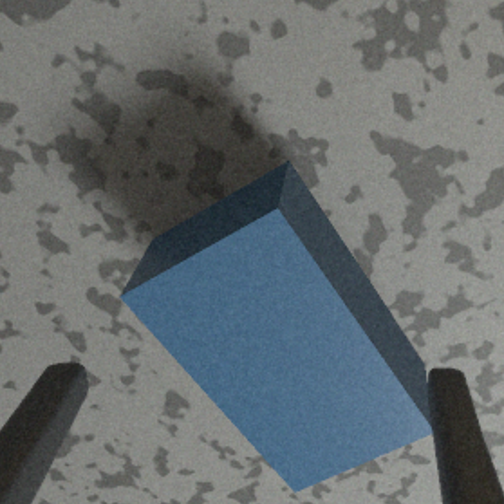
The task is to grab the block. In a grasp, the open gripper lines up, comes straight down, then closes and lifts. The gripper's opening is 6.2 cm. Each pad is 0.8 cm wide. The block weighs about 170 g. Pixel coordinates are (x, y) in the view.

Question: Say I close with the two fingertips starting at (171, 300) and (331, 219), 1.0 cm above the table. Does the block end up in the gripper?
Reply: Yes.
